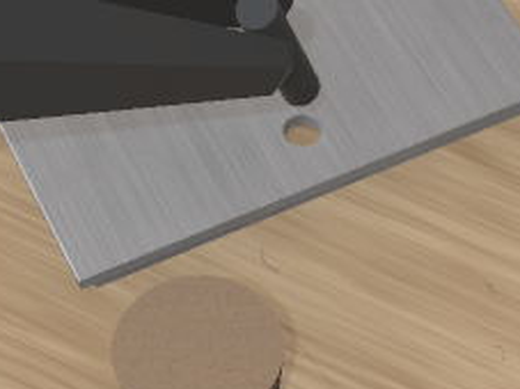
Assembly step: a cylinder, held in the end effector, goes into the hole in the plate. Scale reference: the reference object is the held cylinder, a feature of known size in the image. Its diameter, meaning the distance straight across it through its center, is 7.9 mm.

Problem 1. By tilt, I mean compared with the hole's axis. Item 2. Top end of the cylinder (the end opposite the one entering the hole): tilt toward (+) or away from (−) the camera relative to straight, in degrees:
15°
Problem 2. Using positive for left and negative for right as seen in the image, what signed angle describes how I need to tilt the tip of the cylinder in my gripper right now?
14°
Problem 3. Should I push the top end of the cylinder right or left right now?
Right
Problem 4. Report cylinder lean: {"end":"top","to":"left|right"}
{"end":"top","to":"left"}
